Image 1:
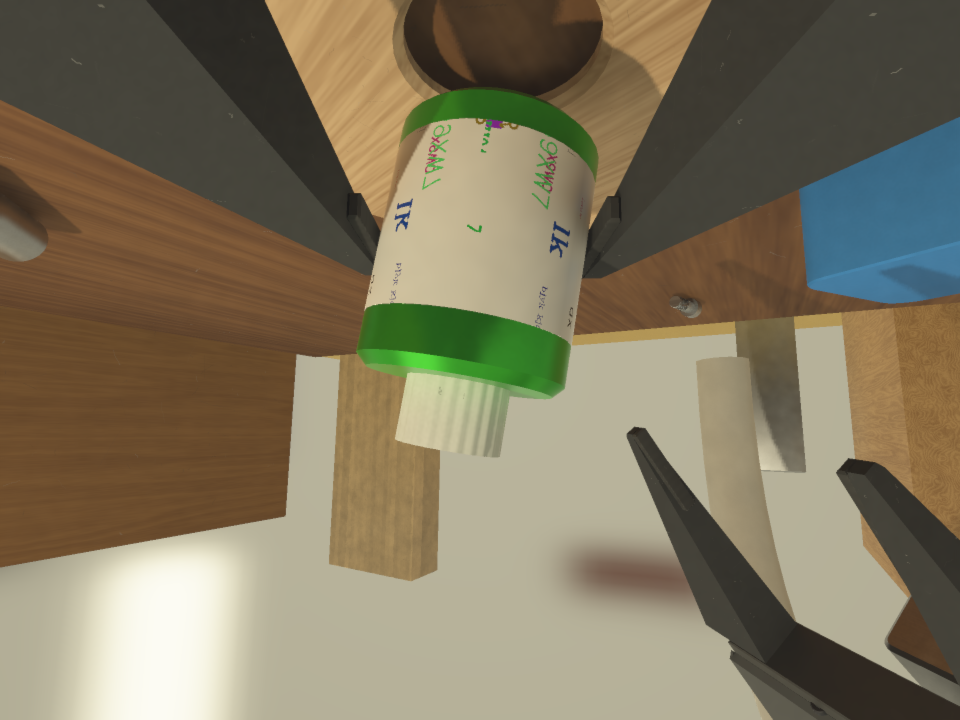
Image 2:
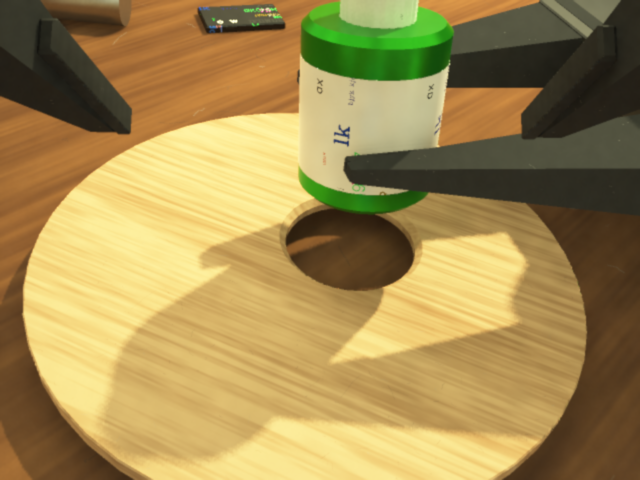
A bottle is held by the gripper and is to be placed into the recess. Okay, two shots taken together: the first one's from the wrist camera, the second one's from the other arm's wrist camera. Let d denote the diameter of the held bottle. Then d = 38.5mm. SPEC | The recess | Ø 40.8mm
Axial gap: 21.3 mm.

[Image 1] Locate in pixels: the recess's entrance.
(502, 55)

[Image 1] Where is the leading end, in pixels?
(501, 147)

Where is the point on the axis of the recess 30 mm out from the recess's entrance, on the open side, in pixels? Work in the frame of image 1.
(501, 192)

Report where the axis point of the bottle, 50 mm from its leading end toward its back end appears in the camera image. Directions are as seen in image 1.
(456, 397)

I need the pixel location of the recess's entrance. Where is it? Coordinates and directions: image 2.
(351, 238)

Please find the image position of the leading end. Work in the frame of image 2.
(364, 183)

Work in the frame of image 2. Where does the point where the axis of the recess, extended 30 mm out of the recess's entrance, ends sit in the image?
(364, 159)

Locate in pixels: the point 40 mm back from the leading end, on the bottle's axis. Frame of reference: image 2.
(375, 46)

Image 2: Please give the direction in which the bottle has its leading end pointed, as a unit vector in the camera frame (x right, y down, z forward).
[-0.04, 0.83, 0.56]

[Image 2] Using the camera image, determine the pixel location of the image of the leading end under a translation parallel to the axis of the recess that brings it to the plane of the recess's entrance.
(355, 237)

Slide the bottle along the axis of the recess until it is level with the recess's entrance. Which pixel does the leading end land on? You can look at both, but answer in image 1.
(501, 51)

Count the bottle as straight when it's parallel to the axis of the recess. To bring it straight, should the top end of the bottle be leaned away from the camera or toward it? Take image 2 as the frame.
Lean it 8 degrees toward the camera.

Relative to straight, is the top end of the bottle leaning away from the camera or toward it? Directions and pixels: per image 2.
It leans 8 degrees away from the camera.

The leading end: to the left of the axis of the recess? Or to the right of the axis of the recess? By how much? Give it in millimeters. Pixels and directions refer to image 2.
Right, 1.2 mm

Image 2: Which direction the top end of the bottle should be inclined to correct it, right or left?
It should be inclined to the right.

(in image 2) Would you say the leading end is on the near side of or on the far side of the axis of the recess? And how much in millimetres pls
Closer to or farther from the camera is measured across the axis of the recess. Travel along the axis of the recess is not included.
Far side, 0.7 mm

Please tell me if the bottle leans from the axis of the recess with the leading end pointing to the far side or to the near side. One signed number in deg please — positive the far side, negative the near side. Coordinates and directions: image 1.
0

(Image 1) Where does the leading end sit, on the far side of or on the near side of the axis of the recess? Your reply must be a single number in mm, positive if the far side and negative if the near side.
-1.3

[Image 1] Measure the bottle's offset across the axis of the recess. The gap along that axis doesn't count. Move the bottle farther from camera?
Yes
